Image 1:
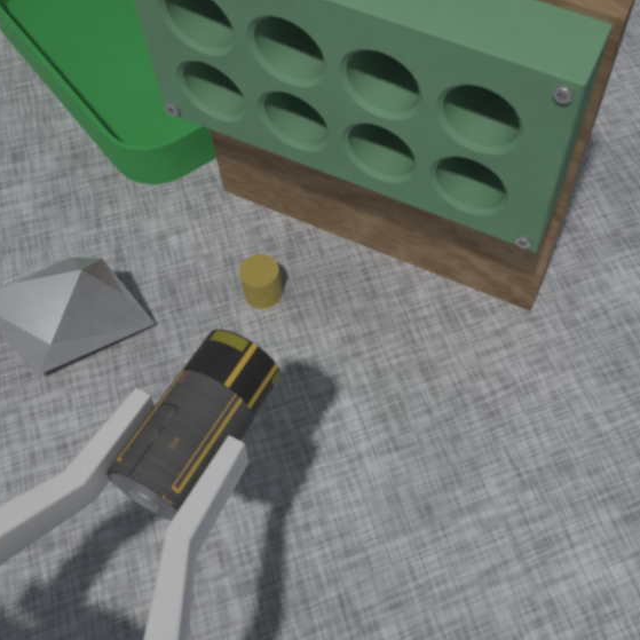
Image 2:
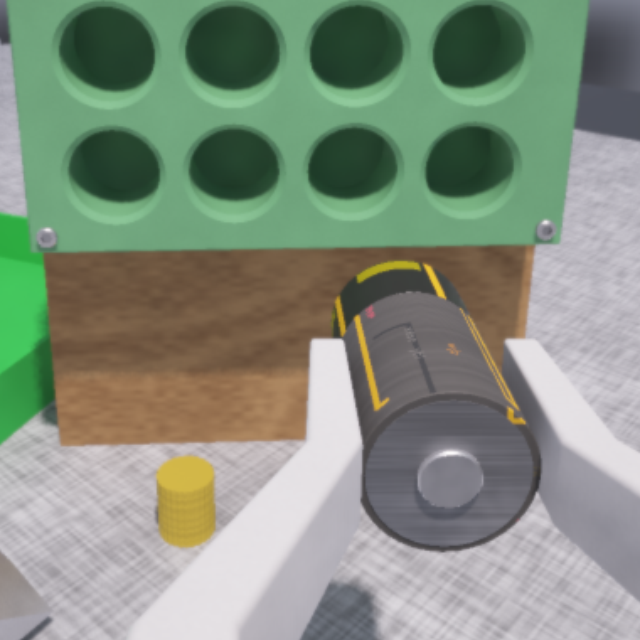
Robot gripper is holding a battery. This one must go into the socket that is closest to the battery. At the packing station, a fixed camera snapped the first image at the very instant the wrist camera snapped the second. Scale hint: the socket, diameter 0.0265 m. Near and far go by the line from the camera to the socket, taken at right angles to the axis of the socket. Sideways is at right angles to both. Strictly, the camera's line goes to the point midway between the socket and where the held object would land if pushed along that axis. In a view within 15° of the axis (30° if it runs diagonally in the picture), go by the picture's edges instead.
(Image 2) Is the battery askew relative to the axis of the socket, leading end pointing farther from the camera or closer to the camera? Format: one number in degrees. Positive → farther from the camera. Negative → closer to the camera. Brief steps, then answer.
If it were straight, the battery would be seen about 30° from end-on
It's seen about 26° from end-on
Its tail end leans 30 - 26 = 4° closer to the camera, so its leading end points farther from the camera
Answer: 4
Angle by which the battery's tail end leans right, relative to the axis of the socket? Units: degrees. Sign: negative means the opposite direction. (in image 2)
-1
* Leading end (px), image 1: [245, 355]
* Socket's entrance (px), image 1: [378, 153]
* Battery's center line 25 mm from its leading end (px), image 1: [198, 422]
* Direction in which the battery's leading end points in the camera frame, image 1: [0.43, -0.70, 0.56]
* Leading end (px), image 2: [397, 321]
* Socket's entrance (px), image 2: [353, 172]
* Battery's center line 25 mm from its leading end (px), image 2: [418, 385]
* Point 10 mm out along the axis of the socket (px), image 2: [358, 183]
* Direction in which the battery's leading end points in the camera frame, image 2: [0.00, -0.28, 0.96]
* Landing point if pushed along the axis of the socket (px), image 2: [340, 177]
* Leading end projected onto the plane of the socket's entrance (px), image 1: [369, 152]
